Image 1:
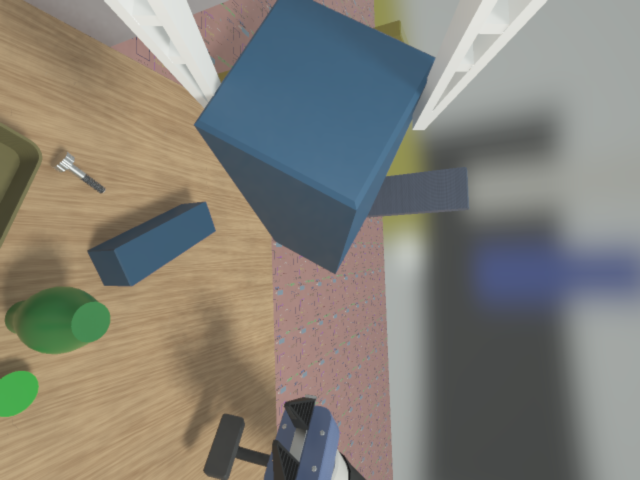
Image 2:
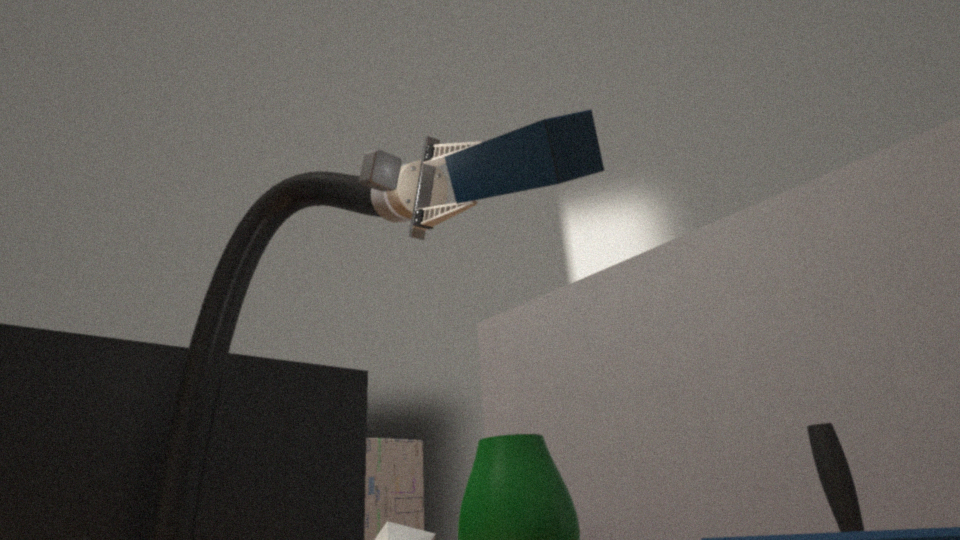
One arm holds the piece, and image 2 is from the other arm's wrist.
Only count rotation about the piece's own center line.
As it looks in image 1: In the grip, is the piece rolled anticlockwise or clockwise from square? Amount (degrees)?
clockwise, 27°
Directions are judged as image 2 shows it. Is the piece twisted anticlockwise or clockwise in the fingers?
anticlockwise
